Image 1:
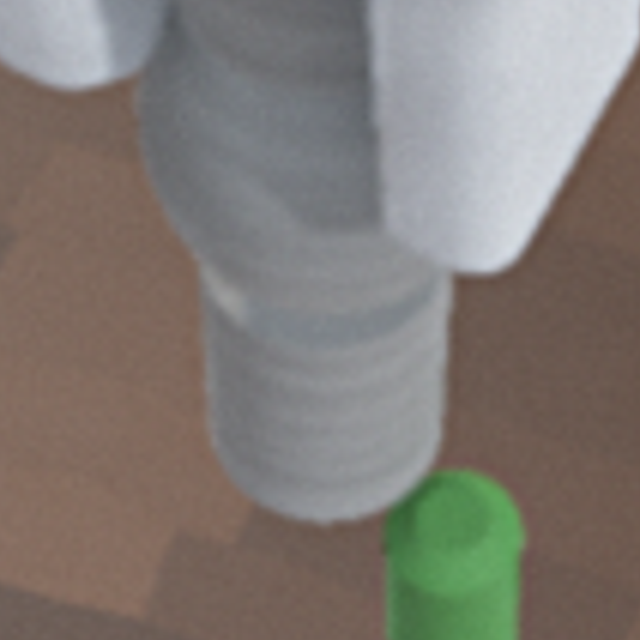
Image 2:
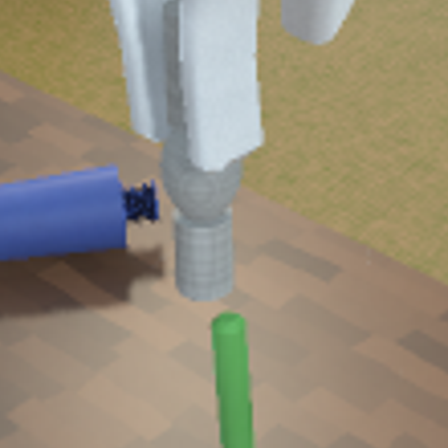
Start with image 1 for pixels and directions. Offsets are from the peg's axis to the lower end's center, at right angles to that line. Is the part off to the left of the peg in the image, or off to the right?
It's off to the left.
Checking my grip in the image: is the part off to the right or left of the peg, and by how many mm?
Left, 5.6 mm
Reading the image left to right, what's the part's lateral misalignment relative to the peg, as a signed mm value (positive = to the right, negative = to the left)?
-5.6 mm
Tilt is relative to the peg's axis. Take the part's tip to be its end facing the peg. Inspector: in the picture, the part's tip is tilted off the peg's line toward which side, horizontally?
Left
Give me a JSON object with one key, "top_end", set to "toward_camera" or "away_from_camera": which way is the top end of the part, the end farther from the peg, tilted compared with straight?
{"top_end": "away_from_camera"}
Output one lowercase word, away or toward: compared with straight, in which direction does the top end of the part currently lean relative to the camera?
away
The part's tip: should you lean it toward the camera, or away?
away
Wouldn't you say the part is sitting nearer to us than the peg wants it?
No
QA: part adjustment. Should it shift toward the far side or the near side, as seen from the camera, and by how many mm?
Near side, 3.6 mm
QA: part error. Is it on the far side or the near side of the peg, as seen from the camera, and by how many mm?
Far side, 3.6 mm
